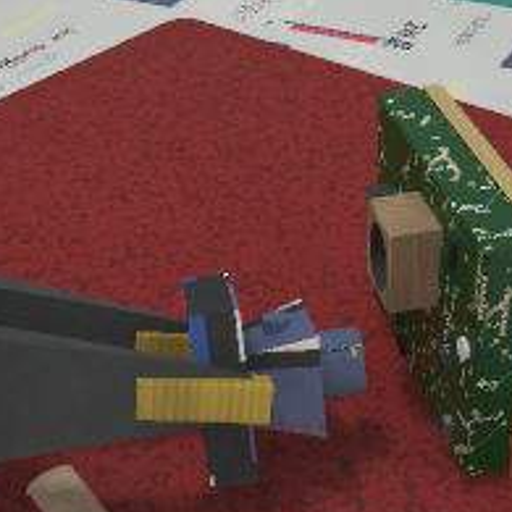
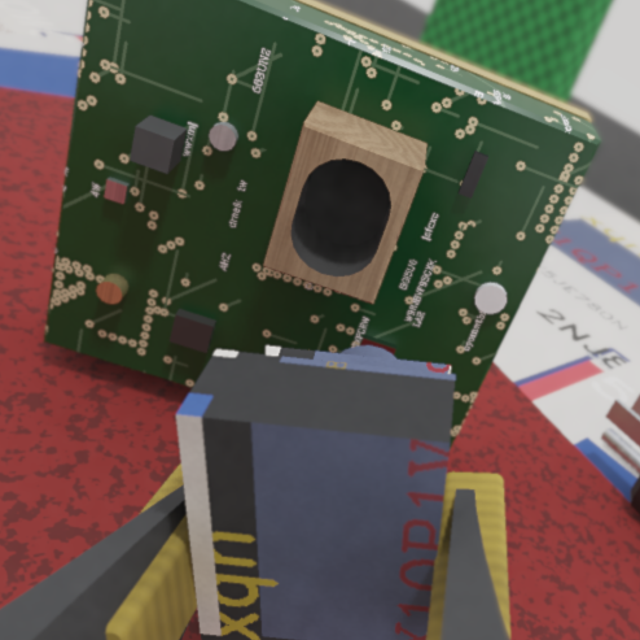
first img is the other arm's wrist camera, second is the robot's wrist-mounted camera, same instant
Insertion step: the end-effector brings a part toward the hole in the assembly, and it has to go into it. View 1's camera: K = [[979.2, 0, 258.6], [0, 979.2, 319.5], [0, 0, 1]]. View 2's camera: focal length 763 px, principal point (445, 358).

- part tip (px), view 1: (360, 359)
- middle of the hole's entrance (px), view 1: (378, 256)
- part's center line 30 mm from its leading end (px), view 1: (261, 373)
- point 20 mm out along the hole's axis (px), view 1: (312, 267)
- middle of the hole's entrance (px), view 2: (340, 220)
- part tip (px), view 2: (367, 392)
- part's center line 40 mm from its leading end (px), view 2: (327, 549)
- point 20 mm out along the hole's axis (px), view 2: (323, 268)
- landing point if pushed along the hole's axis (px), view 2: (372, 364)
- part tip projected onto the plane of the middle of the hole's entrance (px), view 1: (390, 354)
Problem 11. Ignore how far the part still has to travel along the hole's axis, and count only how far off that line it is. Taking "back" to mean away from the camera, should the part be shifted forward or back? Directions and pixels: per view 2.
forward
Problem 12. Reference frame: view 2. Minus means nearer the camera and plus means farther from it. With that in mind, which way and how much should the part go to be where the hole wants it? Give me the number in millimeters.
-27.6 mm
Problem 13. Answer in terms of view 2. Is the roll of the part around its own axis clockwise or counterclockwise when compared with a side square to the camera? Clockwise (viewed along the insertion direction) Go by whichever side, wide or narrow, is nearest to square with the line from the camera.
counterclockwise
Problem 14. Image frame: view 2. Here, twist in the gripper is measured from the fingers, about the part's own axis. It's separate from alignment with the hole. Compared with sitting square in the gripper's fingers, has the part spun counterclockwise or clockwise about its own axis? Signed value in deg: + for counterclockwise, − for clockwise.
-5
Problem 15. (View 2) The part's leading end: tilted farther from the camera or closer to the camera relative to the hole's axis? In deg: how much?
0 deg
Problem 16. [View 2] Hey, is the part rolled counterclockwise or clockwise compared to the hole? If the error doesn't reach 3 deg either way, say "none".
counterclockwise
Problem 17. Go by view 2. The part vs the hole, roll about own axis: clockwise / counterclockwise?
counterclockwise
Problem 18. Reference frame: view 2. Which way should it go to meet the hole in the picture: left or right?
Left
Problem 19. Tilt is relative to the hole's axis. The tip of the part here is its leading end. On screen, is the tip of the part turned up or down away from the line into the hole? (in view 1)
down
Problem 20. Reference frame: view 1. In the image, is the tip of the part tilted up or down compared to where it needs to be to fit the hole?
down
